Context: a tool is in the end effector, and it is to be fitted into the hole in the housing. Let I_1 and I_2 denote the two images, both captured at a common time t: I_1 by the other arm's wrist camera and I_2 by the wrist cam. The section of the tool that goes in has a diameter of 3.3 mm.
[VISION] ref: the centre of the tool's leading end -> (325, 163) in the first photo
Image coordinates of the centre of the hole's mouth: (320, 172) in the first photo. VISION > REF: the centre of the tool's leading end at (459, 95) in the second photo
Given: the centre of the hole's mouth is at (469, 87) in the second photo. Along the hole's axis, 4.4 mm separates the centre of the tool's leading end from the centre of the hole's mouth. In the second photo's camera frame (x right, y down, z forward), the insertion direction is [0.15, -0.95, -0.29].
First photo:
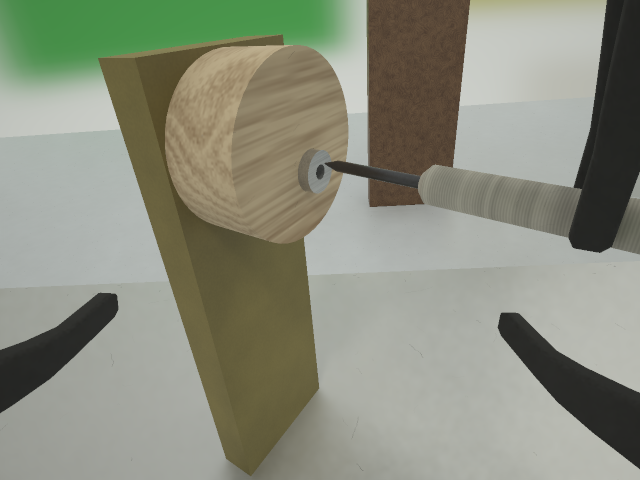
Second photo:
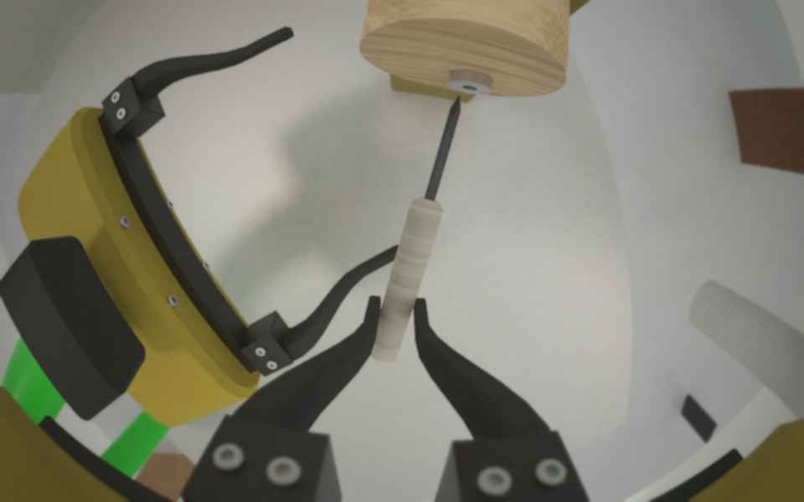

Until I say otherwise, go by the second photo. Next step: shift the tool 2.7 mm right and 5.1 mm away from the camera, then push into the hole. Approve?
No. Tilt the tool's rear end 6.7° right, pivoting on its tip. Then make that move, and guide it straight in.
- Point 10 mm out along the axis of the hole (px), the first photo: (347, 176)
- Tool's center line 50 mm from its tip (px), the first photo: (495, 197)
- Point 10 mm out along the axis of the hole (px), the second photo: (465, 118)
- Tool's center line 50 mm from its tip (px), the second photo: (412, 255)
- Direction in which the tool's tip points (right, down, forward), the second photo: [0.27, -0.93, -0.27]
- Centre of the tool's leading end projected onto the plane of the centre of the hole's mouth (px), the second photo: (461, 81)
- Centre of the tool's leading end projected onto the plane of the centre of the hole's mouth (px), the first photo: (313, 161)

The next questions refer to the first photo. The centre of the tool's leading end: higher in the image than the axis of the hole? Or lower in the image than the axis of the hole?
Higher

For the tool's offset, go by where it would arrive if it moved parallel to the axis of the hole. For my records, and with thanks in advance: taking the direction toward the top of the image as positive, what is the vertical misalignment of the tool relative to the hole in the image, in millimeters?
+2.8 mm
